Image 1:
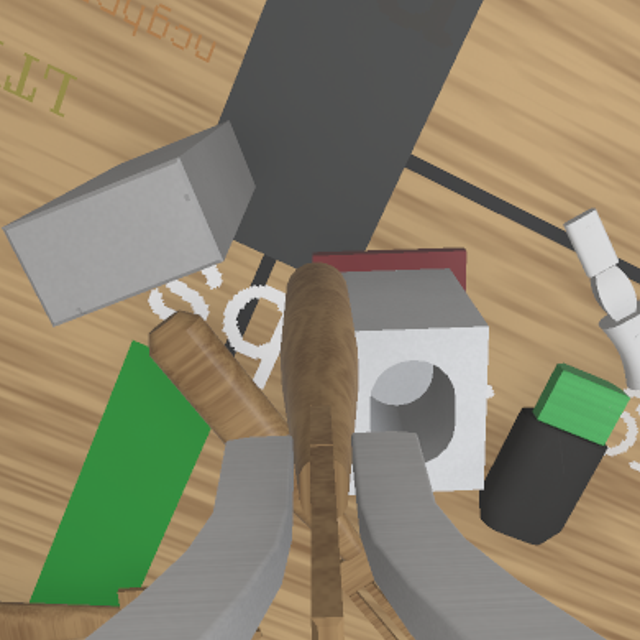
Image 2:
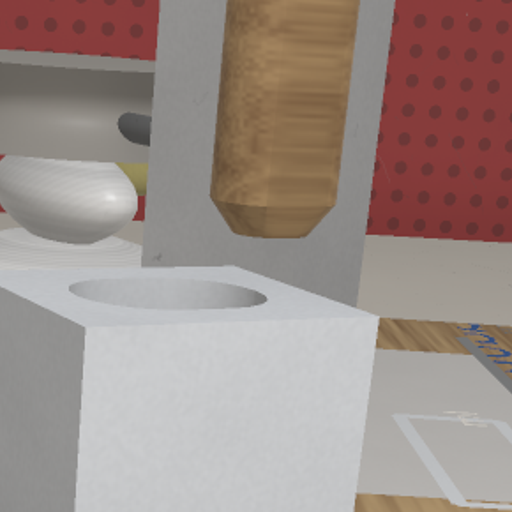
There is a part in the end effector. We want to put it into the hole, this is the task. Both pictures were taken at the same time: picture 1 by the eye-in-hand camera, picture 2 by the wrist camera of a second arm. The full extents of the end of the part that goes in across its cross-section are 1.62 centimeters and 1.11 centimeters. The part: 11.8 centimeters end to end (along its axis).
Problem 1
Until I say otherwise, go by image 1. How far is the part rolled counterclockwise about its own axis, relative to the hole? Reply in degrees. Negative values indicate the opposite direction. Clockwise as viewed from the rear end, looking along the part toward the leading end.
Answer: 0

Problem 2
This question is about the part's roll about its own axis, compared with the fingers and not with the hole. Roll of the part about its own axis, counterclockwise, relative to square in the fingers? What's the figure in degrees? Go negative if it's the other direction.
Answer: 0
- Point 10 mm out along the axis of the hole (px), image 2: (176, 197)
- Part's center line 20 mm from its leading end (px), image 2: (287, 60)
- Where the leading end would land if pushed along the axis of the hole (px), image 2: (266, 260)

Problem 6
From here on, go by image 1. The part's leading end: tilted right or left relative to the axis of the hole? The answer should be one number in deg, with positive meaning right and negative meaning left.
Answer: 0

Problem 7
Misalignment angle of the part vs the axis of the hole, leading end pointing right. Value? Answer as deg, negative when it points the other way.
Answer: 0

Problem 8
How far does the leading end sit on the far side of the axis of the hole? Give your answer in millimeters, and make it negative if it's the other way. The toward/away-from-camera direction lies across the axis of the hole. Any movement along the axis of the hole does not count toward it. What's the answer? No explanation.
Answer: -26.5

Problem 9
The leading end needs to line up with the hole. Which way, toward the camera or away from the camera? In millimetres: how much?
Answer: Away, 26.5 mm
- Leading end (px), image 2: (269, 233)
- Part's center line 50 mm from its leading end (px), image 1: (320, 391)
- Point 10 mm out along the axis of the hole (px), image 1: (418, 432)
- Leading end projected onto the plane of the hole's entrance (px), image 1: (317, 297)
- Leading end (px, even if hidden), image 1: (317, 301)
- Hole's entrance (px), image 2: (168, 293)
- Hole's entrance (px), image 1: (412, 413)
